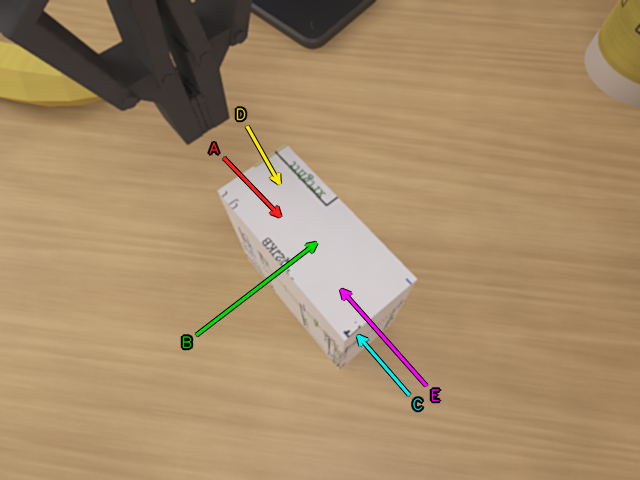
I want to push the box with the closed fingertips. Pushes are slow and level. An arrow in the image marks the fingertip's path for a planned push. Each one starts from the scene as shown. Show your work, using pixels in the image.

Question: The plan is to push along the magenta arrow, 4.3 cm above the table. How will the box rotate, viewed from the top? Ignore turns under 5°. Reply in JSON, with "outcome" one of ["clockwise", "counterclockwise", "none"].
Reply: Center of mass: [315, 266]
Path: [425, 385] to [341, 290]
The line of the push goes through the center of mass.
That leaves almost no lever to turn it.
Answer: {"outcome": "none"}

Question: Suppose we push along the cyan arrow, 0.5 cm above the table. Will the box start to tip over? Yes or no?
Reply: Center of mass: [315, 266]
Path: [408, 394] to [358, 336]
The push is 0.5 cm up, and the edge of the base is 3.6 cm past the center of mass.
Tipping takes table friction over about 7.2, and most tables have less.
Answer: No
